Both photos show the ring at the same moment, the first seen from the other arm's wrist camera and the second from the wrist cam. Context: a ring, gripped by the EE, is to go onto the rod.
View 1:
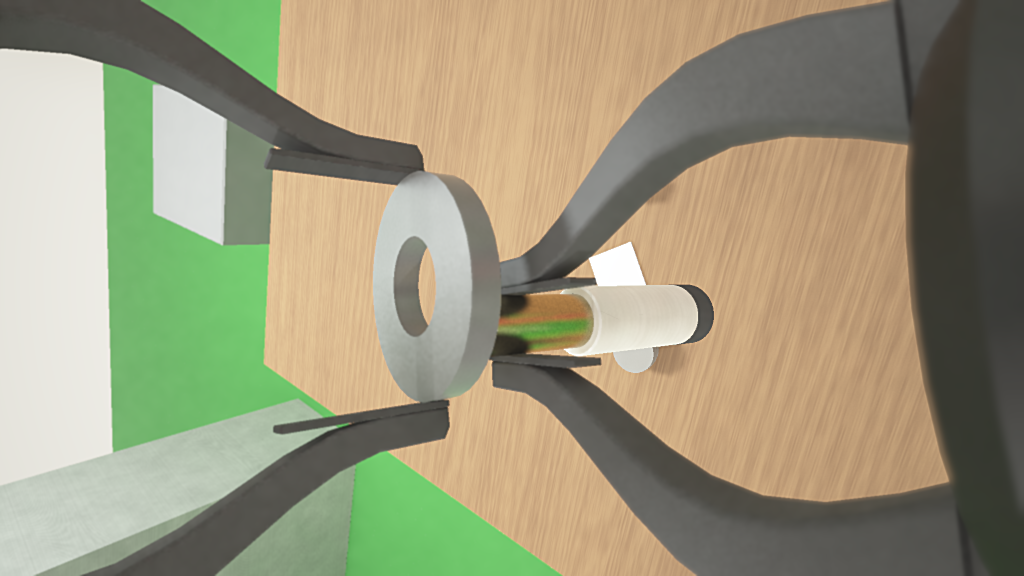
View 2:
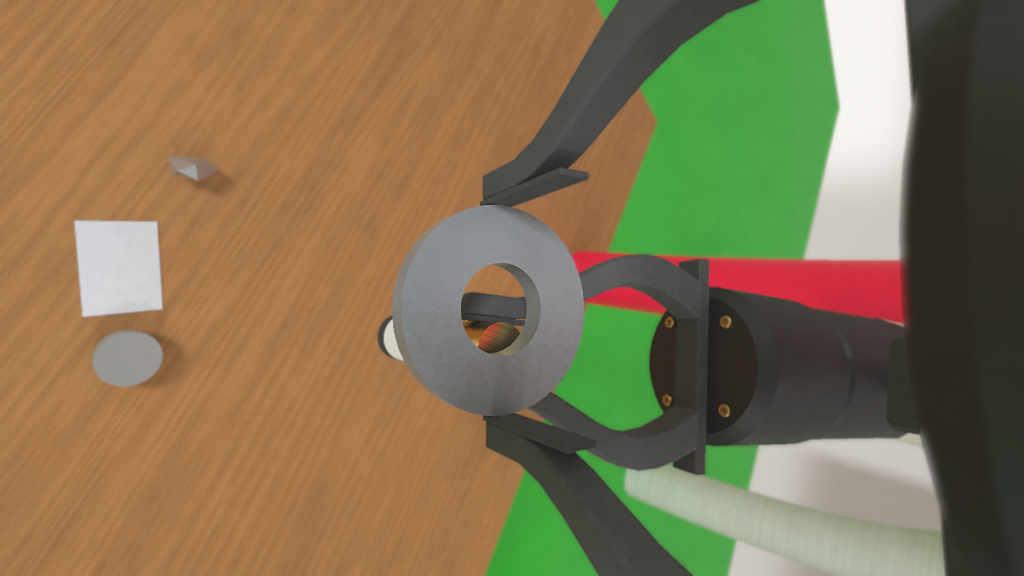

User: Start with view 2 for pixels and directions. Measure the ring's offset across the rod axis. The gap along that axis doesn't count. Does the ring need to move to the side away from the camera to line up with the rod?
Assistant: Yes
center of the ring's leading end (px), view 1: (439, 286)
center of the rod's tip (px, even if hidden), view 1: (467, 327)
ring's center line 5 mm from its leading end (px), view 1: (422, 286)
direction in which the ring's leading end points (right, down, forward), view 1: [0.81, -0.01, 0.58]
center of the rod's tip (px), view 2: (501, 348)
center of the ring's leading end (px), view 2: (489, 308)
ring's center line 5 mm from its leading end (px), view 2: (498, 308)
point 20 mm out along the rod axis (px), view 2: (539, 353)
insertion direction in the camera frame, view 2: [-0.52, 0.06, 0.85]
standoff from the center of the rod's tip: 3.6 mm
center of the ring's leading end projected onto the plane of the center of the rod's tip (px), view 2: (483, 309)
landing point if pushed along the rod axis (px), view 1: (451, 286)
